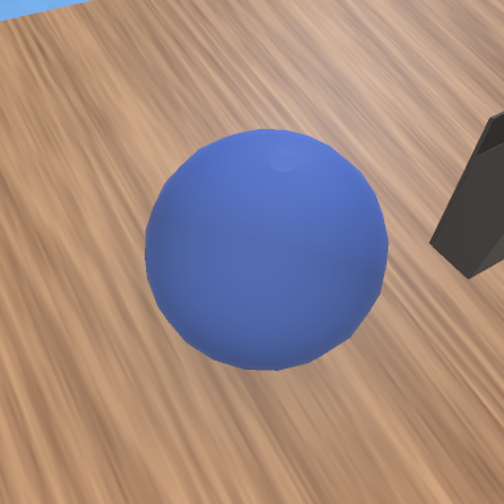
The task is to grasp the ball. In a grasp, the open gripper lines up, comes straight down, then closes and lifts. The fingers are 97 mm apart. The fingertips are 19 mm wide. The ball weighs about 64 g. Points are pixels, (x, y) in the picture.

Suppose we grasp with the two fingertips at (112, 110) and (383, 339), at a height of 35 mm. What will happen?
It's held firmly, and lifts cleanly.
